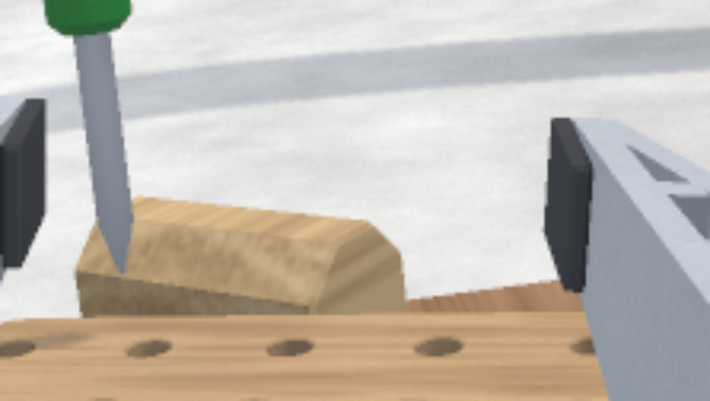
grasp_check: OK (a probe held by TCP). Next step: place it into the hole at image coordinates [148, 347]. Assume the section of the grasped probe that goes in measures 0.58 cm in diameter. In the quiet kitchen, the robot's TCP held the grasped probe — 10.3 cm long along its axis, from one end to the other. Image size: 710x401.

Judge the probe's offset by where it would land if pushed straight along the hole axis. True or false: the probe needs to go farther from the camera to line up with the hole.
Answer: False

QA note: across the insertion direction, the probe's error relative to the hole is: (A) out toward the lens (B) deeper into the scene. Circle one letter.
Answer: B

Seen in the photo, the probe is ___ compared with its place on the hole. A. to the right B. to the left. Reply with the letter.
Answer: B
